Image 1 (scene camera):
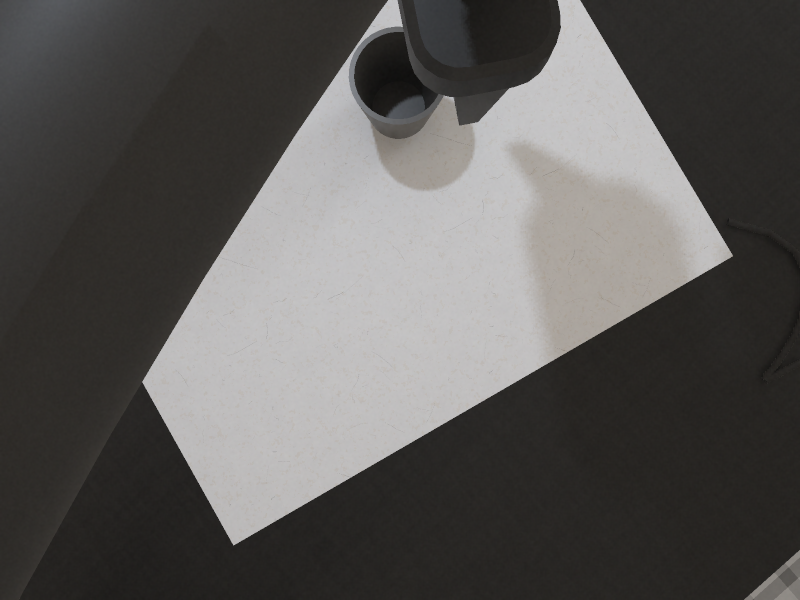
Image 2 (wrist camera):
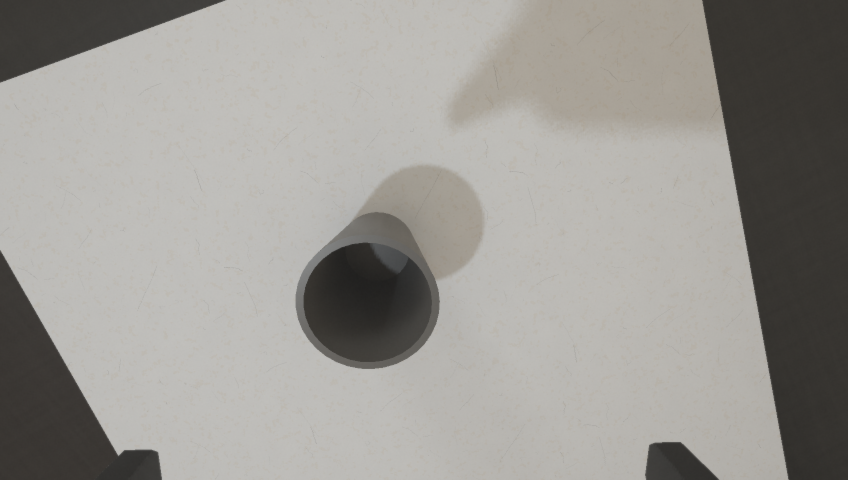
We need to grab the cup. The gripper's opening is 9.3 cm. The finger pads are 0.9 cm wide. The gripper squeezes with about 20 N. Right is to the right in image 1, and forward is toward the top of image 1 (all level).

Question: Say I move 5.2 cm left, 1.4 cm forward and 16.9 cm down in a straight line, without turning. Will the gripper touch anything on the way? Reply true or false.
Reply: false
